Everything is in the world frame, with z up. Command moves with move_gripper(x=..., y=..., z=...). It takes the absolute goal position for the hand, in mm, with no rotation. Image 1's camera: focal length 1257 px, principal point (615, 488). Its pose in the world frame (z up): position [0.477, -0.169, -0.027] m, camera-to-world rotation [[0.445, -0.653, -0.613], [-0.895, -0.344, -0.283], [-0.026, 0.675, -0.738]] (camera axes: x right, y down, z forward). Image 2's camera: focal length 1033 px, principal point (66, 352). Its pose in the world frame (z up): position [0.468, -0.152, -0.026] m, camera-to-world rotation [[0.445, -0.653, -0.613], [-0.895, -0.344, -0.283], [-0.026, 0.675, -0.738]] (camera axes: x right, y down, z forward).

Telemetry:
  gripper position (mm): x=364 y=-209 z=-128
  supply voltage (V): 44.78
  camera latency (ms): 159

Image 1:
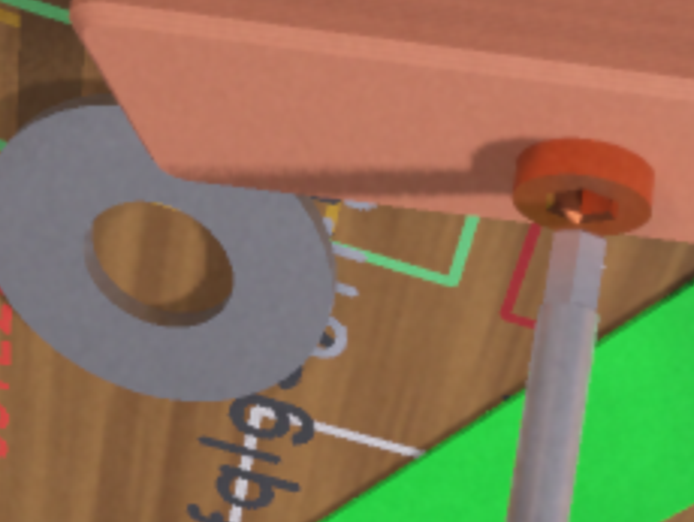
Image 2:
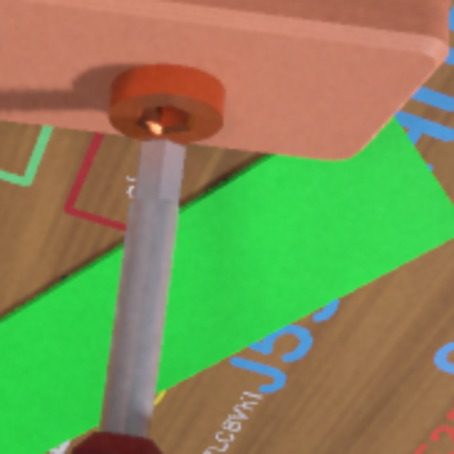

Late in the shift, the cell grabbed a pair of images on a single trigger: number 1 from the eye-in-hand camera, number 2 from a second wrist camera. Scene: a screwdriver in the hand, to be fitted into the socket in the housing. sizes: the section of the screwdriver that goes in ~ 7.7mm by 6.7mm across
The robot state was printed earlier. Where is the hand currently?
x=364 y=-209 z=-128
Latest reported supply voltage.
44.78 V
